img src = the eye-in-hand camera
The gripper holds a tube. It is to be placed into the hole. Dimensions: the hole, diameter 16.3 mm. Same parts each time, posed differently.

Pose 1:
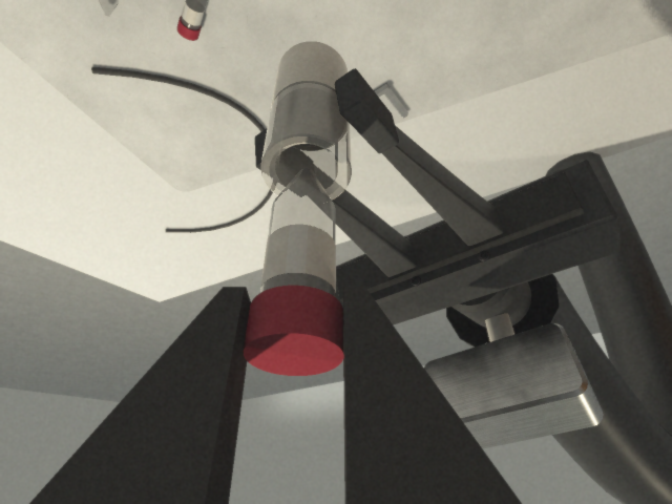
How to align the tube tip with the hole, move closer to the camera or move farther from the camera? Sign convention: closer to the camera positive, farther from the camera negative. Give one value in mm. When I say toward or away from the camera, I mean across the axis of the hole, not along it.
0
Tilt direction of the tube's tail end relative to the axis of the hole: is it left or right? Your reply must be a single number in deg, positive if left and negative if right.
0

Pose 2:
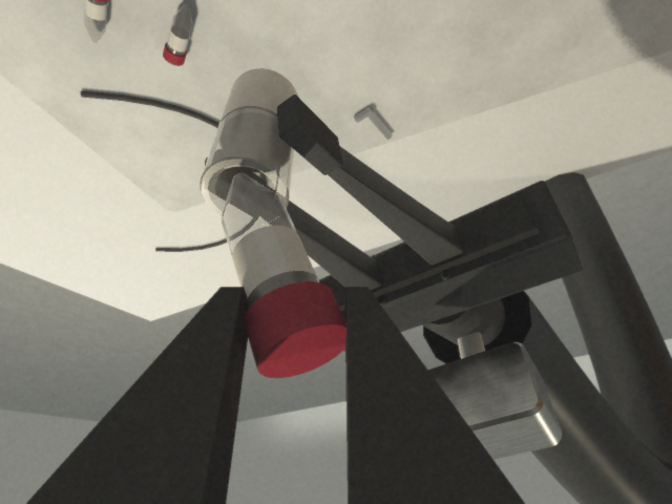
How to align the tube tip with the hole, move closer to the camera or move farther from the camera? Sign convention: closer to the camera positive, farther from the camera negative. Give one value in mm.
-6
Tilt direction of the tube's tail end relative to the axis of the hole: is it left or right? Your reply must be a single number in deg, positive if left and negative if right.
-22

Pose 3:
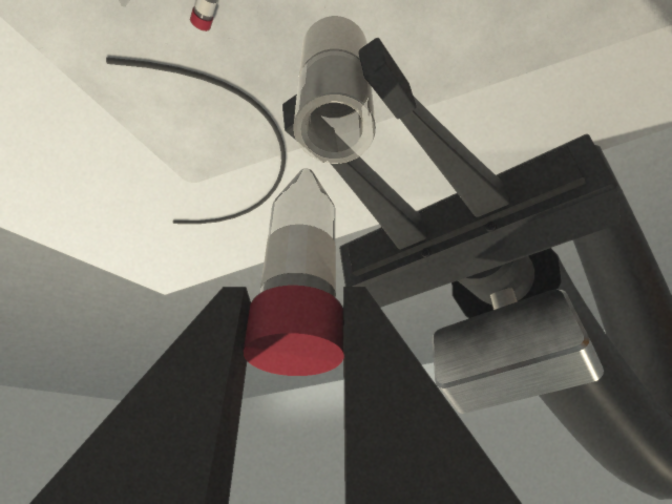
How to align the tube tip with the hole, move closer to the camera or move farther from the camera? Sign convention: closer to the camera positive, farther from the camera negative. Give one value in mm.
1
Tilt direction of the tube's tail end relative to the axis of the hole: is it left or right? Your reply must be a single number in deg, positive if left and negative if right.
0

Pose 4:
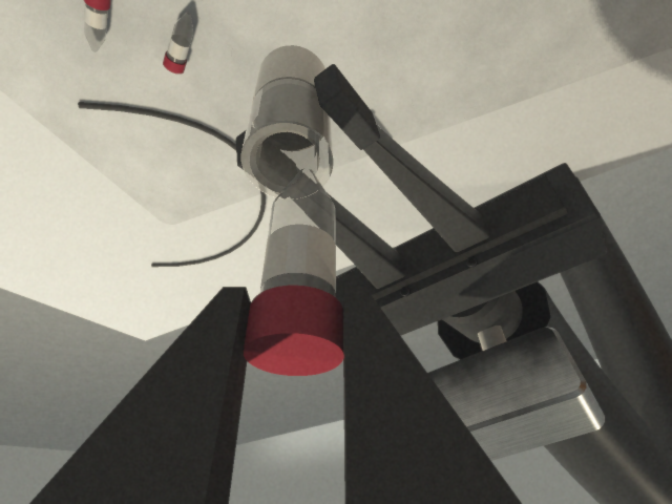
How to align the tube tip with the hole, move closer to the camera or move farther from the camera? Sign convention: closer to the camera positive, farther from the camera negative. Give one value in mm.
2
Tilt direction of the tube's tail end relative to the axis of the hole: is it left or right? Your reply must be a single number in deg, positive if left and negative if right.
2

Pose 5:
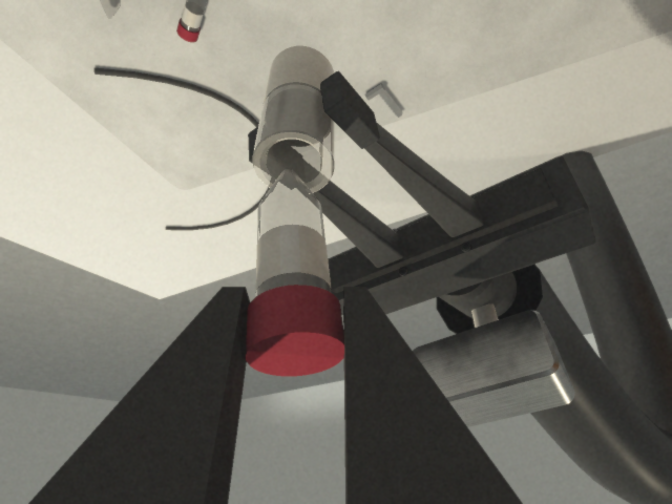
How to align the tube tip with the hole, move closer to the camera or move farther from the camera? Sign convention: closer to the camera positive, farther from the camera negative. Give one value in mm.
-6
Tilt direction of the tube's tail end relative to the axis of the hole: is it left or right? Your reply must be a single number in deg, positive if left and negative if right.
-6
